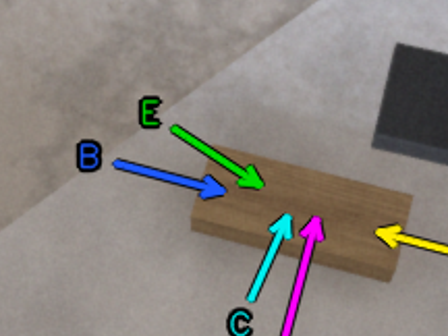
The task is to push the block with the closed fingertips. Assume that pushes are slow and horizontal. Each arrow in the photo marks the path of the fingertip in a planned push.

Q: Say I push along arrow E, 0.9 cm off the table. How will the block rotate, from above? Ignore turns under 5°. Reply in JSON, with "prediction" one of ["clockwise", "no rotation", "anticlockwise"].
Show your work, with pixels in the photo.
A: The push goes from [174, 128] to [259, 184].
In the photo, it goes mostly right.
The center of mass is at [300, 213].
The push's line passes through the center of mass.
Pushing right, through the center of mass, slides it with almost no turn.
Answer: {"prediction": "no rotation"}
